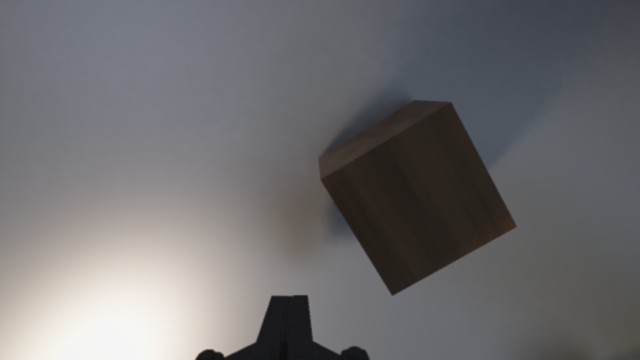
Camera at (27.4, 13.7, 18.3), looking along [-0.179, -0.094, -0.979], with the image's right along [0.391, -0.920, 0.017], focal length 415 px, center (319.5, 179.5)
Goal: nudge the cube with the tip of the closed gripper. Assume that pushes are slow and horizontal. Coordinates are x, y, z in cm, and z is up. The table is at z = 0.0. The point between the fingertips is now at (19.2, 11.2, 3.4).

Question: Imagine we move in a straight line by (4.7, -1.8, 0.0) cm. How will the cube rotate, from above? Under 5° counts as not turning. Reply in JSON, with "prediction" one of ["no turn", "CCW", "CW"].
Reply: {"prediction": "no turn"}

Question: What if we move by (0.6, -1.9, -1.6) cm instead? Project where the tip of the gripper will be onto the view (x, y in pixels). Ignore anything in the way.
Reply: (337, 298)

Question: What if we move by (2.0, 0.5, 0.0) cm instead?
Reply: (298, 265)
